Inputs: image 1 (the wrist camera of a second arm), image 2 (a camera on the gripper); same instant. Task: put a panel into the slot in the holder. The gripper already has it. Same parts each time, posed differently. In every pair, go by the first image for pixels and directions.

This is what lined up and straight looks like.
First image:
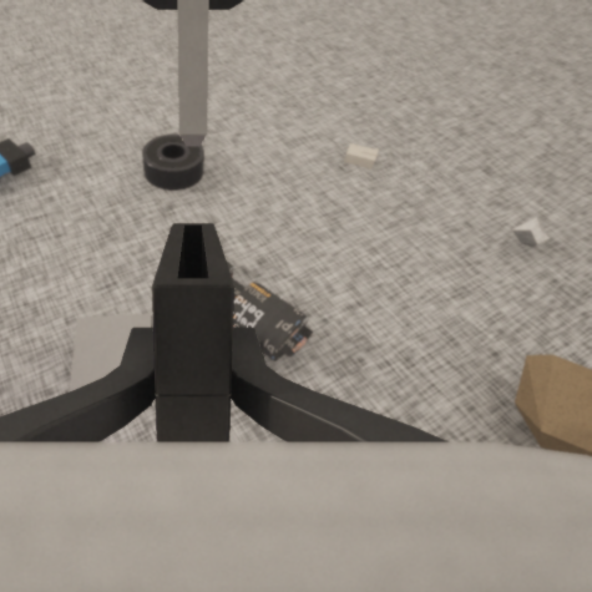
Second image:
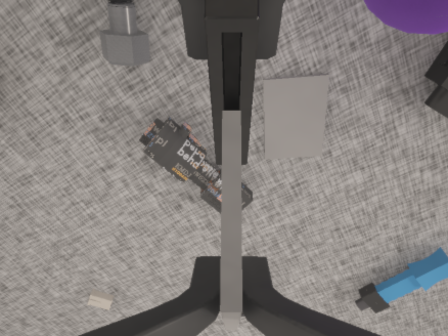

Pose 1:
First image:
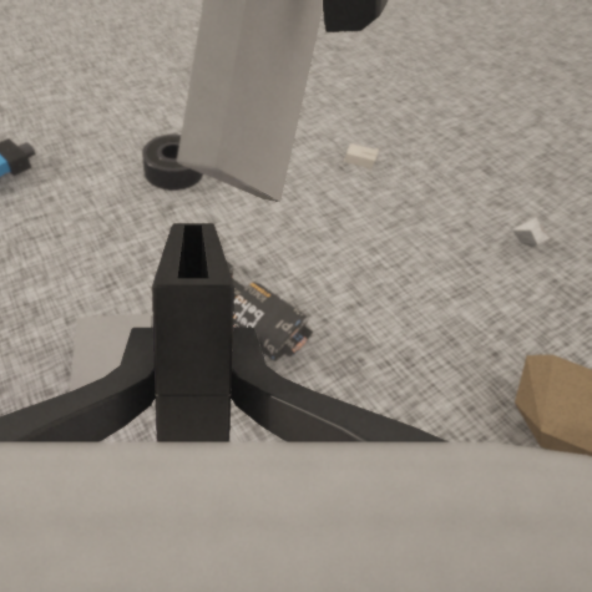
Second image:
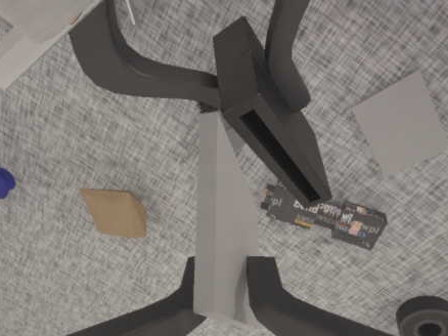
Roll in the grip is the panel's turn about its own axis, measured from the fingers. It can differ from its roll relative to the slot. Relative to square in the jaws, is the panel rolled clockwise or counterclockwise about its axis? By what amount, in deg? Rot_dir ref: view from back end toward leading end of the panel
counterclockwise, 13°

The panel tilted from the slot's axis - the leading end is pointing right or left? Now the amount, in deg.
left, 10°

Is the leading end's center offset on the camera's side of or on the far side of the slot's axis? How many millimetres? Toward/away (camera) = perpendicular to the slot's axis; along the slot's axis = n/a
camera's side, 21.3 mm

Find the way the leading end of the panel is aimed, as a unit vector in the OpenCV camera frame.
[-0.18, 0.96, 0.22]

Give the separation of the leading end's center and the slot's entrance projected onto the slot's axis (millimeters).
12.7 mm
